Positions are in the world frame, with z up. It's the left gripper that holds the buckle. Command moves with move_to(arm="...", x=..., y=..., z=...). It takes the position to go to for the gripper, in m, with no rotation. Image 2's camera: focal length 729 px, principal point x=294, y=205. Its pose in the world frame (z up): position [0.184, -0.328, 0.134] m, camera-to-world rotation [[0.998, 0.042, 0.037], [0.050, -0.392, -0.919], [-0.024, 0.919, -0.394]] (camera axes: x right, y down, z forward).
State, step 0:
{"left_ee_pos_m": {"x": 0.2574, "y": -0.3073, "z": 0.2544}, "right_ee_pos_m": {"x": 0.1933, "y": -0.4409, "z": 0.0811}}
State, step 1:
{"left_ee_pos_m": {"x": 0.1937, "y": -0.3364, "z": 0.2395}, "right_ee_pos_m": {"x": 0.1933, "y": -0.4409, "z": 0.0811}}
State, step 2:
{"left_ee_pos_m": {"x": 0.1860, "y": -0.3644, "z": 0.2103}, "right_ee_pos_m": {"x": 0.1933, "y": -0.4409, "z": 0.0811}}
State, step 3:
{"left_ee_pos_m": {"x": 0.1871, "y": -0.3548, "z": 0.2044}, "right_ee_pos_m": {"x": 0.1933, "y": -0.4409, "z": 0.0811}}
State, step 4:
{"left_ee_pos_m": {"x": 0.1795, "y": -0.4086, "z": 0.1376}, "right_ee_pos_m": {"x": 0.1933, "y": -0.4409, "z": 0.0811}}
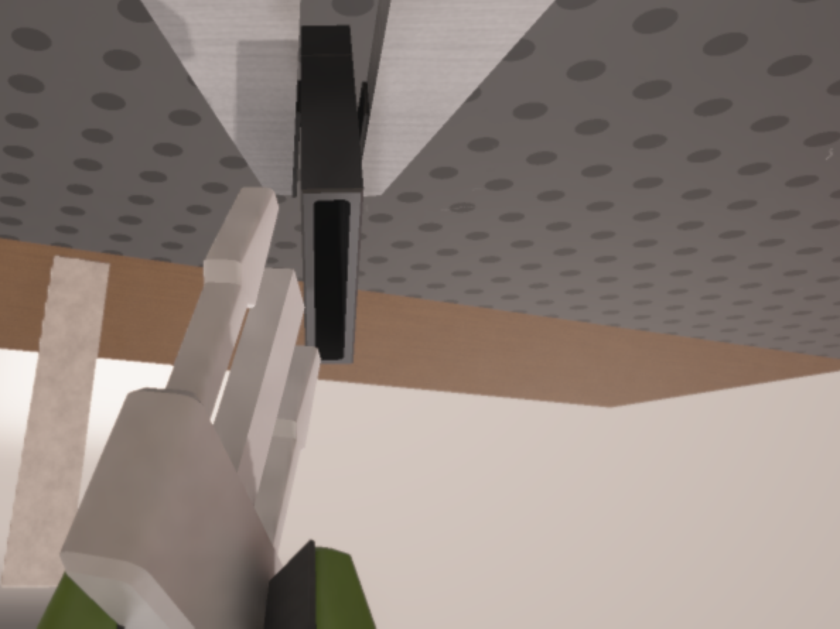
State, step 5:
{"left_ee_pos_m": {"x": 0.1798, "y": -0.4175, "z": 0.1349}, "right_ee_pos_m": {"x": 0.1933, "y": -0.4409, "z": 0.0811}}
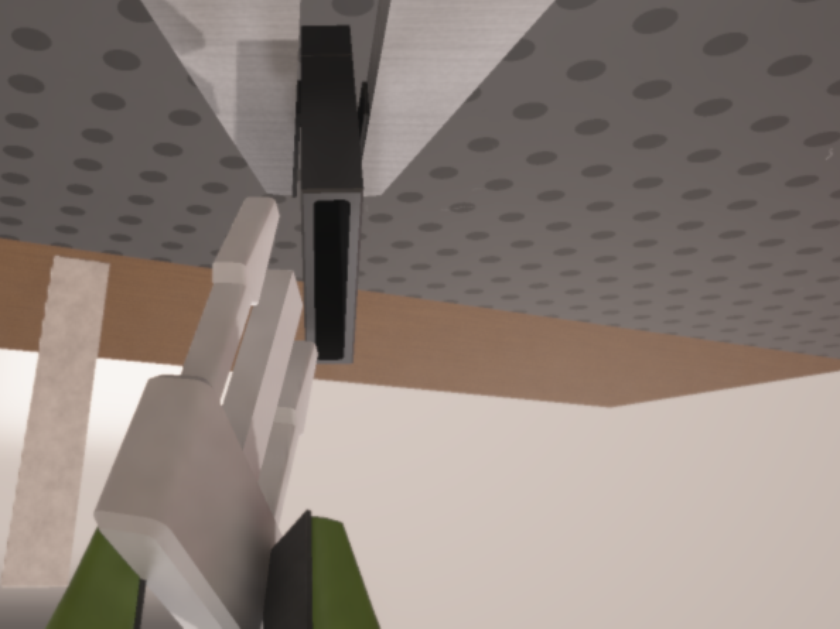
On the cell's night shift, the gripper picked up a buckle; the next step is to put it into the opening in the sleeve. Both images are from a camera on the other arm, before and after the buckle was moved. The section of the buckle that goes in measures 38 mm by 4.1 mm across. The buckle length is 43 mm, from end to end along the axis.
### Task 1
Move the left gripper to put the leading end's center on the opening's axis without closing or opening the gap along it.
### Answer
move_to(arm="left", x=0.1867, y=-0.4209, z=0.1361)
